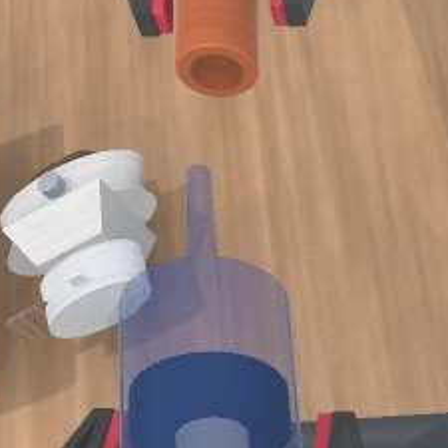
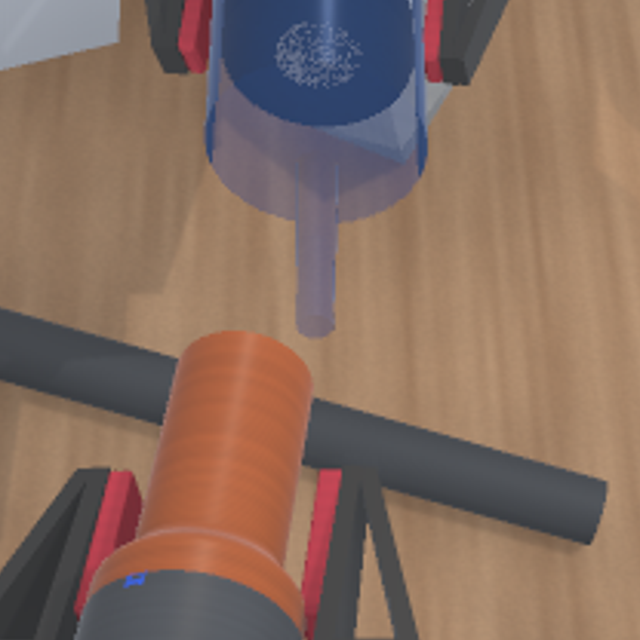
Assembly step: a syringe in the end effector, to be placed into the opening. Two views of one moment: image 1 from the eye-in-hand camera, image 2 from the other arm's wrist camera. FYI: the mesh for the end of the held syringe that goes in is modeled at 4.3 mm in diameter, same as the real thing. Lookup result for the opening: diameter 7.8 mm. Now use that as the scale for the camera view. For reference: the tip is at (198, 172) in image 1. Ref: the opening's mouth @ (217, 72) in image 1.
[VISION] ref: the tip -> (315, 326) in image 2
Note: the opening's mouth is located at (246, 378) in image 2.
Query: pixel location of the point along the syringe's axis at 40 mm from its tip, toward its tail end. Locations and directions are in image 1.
(210, 409)

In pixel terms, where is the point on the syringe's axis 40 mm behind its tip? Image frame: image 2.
(318, 41)

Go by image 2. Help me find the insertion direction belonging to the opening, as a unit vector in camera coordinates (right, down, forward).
[0.01, 0.76, -0.65]

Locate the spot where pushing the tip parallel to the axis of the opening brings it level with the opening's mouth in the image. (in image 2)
(299, 421)

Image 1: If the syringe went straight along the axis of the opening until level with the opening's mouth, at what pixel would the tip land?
(199, 98)

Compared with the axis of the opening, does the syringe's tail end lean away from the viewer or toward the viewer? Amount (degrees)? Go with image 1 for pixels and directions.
toward, 9°

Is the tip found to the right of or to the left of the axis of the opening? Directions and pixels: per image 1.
left

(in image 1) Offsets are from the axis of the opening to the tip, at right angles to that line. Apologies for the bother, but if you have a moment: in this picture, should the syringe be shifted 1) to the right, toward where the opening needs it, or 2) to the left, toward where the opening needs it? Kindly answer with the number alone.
1

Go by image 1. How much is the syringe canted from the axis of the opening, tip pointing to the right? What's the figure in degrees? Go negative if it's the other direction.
-3

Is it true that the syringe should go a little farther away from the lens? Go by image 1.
No

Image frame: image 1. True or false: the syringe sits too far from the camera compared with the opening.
True
